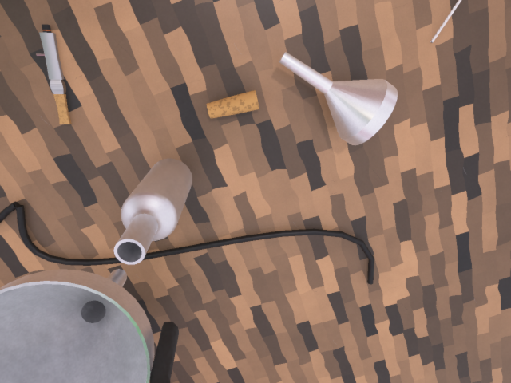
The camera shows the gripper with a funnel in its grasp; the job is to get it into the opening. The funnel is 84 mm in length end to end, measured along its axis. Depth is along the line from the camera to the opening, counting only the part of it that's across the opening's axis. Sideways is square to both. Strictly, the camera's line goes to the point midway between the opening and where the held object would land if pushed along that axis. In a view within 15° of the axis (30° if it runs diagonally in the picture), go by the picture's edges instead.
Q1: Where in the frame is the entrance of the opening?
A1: (129, 252)

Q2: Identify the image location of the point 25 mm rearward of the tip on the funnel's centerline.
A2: (105, 295)

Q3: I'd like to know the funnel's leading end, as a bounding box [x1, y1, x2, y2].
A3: [109, 269, 127, 284]

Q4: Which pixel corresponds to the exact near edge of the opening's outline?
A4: (134, 243)

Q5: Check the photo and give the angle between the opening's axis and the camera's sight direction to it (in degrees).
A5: 38 degrees

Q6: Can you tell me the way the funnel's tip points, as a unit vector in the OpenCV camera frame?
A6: [-0.21, -0.03, 0.98]

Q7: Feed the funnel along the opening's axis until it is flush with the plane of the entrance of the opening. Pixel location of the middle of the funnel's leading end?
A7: (126, 263)

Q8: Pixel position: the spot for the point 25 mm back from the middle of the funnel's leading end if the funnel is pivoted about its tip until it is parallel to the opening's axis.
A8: (98, 312)

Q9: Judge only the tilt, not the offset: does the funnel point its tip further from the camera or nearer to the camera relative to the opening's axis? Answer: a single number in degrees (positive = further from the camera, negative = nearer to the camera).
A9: 21

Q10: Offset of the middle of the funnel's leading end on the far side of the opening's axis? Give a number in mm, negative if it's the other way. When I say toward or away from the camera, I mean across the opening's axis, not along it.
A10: 7.7
